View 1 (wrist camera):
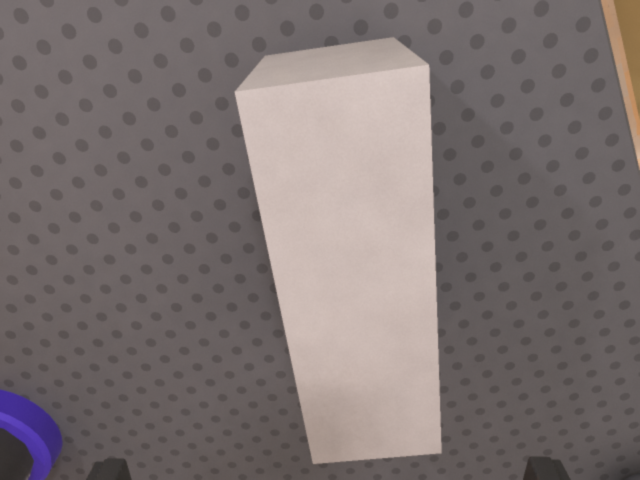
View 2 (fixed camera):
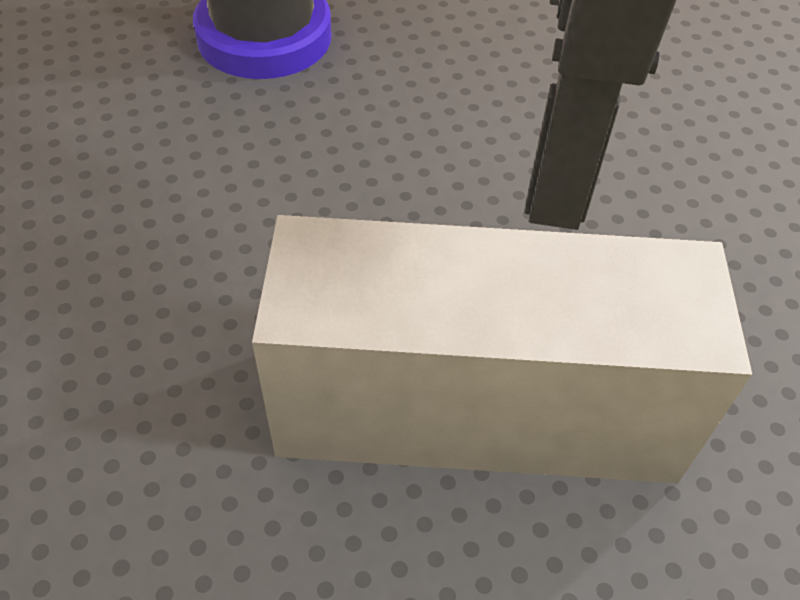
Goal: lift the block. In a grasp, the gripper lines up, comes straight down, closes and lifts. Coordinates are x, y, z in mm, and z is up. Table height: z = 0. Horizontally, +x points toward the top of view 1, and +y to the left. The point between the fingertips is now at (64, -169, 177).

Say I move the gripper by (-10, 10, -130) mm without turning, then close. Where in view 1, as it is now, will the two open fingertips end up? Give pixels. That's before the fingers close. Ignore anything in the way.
(207, 256) and (402, 254)

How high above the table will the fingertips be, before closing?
47 mm

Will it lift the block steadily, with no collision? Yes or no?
No
